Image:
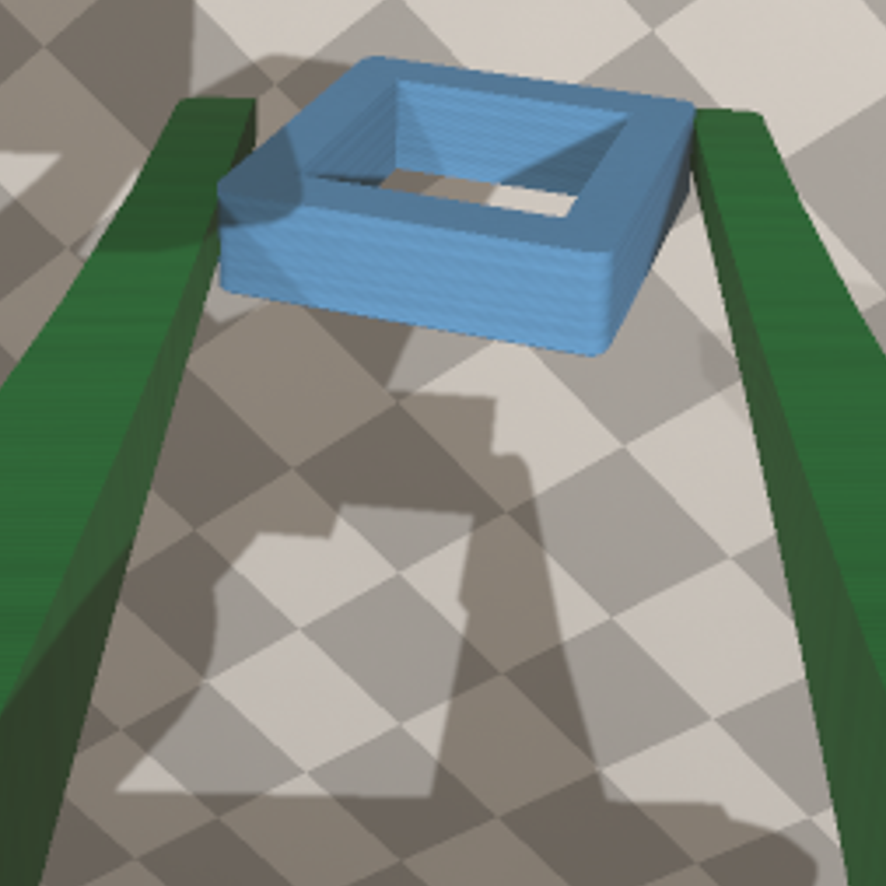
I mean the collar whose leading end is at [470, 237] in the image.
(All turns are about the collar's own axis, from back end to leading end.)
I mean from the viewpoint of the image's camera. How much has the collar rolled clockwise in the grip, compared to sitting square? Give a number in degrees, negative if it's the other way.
+18.1
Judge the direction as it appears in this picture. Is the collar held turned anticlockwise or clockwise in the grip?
Clockwise
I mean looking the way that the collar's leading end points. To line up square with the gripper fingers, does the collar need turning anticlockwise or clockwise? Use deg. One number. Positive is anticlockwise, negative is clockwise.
+18.1
